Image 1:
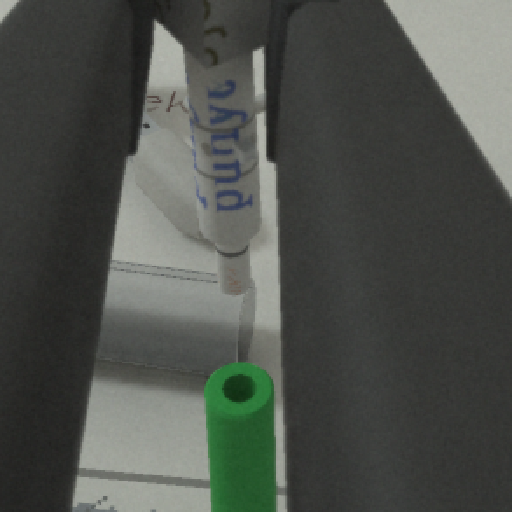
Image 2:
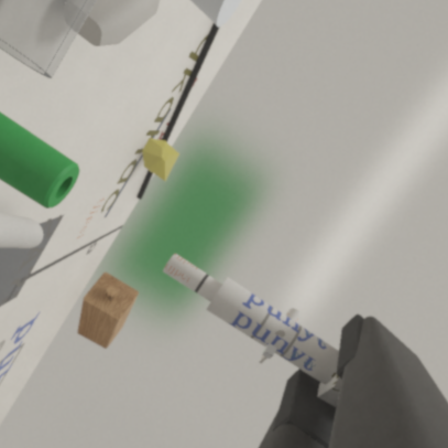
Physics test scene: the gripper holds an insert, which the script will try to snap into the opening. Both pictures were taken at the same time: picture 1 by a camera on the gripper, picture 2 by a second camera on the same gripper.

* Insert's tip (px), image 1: (235, 283)
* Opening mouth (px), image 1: (239, 388)
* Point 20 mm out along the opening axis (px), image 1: (234, 258)
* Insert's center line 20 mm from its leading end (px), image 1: (224, 139)
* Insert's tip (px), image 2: (169, 262)
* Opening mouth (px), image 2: (64, 187)
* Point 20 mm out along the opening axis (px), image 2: (182, 264)
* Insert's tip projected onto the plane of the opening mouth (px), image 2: (57, 190)
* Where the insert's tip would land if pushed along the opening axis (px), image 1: (239, 402)
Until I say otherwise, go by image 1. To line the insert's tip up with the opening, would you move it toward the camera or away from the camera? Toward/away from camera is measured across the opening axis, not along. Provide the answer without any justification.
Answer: Away
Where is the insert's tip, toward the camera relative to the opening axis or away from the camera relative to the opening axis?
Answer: Toward
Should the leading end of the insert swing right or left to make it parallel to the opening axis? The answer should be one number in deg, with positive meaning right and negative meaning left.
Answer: -1
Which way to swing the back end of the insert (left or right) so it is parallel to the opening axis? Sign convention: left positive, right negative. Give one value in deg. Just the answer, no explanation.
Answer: -1
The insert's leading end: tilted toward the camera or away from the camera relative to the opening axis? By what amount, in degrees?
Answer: Away, 3°
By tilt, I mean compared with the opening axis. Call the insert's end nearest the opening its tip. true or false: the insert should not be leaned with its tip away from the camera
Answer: true
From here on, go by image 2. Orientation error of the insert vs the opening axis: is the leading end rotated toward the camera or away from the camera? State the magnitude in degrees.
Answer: Away, 3°
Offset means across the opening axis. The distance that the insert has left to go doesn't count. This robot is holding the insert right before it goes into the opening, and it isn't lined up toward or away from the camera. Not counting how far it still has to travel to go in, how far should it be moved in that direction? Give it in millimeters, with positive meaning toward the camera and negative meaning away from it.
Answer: -1.8 mm
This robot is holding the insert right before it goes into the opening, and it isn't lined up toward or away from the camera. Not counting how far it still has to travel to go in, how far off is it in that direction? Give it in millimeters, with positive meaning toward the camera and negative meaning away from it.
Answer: +1.8 mm
